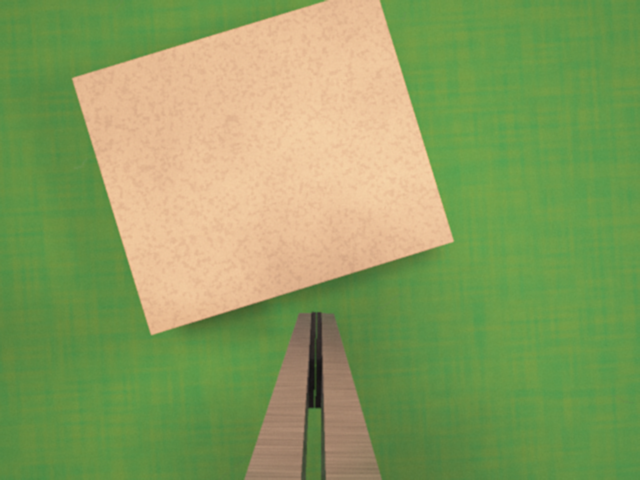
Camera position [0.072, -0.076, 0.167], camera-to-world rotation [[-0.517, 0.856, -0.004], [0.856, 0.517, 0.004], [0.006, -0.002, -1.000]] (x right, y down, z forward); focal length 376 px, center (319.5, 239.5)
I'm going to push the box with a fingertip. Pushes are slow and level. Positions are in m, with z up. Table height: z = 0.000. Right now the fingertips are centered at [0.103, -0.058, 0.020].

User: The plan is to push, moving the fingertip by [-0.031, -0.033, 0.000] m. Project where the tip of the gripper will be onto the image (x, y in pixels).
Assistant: [284, 221]

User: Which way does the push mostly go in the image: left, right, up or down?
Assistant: up

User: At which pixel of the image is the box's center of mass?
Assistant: [268, 167]

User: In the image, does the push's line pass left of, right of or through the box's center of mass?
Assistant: Through it

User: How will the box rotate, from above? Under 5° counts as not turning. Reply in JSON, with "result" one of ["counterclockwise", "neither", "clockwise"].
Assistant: {"result": "neither"}

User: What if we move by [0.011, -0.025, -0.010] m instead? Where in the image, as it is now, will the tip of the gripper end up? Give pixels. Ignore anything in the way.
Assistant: [251, 318]

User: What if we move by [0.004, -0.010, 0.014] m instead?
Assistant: [287, 336]

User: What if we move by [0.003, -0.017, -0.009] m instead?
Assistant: [276, 310]

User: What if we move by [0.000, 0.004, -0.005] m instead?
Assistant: [324, 334]
